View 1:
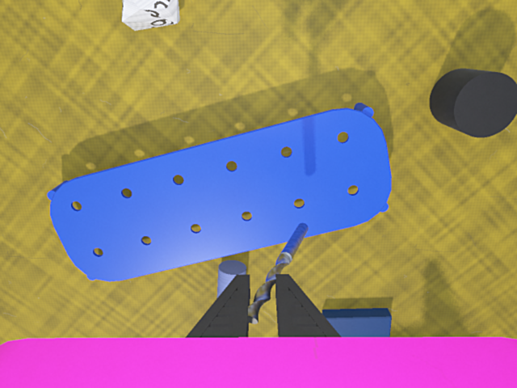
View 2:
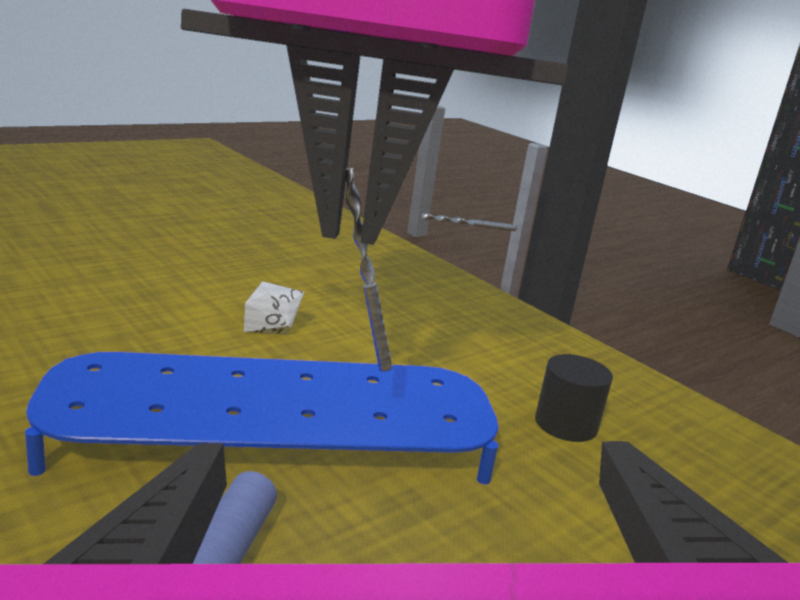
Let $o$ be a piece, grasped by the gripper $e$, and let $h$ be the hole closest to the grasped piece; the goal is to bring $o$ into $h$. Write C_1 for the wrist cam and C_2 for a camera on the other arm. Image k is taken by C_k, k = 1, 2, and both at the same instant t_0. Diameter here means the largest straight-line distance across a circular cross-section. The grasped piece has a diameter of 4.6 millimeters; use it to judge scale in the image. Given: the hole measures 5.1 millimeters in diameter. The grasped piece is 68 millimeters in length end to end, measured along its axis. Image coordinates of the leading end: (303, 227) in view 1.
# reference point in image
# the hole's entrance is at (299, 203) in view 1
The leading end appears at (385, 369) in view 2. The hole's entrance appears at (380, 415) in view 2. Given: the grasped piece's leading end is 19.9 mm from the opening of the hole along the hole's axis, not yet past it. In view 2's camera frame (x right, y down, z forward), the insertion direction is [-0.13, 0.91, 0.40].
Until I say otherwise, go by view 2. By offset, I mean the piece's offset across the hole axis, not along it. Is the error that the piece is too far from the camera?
No
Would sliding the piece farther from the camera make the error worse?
No
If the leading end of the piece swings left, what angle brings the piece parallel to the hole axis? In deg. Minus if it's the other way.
17
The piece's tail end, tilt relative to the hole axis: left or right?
Left
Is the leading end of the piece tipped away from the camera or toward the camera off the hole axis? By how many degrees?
Toward, 5°
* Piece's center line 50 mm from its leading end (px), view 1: (268, 286)
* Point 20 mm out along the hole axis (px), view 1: (303, 221)
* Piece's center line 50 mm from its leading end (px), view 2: (358, 224)
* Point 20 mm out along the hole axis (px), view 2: (387, 365)
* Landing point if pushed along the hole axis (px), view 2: (379, 420)
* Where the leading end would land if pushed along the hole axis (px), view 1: (298, 209)
